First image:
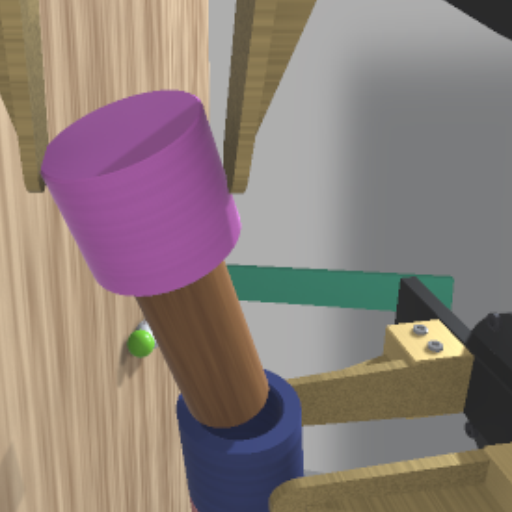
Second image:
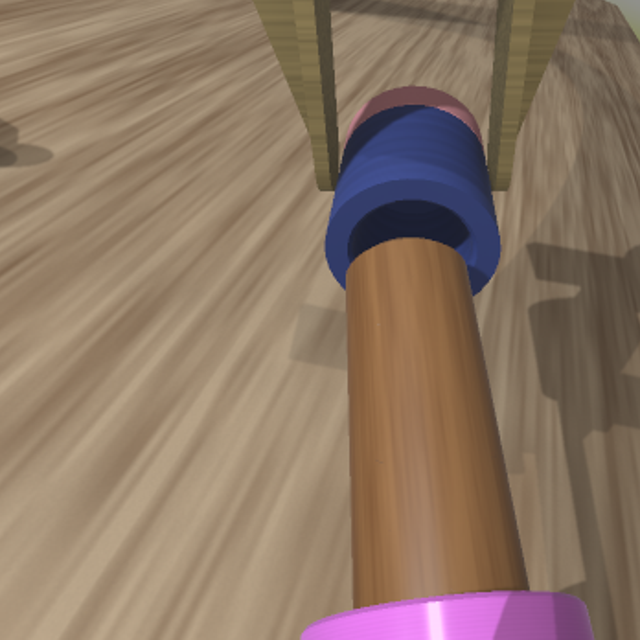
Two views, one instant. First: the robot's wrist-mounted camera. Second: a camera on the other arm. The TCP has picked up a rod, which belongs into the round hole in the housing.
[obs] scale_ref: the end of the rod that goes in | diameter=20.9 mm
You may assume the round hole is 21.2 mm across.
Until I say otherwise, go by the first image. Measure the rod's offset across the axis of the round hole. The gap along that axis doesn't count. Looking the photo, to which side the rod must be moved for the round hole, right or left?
Right

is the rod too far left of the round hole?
yes

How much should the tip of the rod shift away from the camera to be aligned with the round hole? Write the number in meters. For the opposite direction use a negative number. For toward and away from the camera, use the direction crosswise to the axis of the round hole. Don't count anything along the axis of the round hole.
-0.0009

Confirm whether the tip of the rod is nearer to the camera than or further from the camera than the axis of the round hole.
further

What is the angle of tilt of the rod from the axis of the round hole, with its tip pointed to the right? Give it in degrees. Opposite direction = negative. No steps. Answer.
11.2

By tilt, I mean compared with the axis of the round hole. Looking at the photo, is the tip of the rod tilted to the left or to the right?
To the right.

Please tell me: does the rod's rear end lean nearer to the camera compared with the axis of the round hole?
yes

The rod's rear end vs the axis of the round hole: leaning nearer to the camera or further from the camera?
nearer
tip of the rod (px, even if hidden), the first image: [228, 396]
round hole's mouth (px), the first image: [237, 405]
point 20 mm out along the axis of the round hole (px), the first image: [230, 341]
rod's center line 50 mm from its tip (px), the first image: [164, 244]
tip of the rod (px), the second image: [405, 268]
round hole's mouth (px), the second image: [412, 252]
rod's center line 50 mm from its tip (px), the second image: [443, 616]
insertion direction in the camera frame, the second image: [0.03, -0.58, 0.81]
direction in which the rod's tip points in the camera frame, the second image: [-0.08, -0.74, 0.67]
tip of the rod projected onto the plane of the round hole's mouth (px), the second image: [405, 260]
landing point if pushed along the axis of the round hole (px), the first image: [229, 403]
